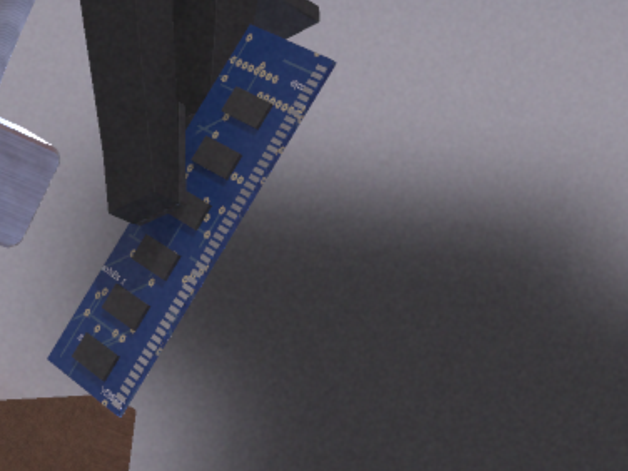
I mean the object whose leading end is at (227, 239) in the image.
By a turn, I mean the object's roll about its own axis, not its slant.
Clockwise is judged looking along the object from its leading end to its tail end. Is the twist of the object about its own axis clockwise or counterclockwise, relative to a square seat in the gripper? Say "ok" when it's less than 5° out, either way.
clockwise
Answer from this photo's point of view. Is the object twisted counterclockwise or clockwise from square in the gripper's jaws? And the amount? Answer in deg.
clockwise, 6.0°
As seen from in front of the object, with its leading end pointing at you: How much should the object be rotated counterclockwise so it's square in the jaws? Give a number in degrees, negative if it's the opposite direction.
6.0
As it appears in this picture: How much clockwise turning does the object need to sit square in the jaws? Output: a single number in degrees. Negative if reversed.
-6.0
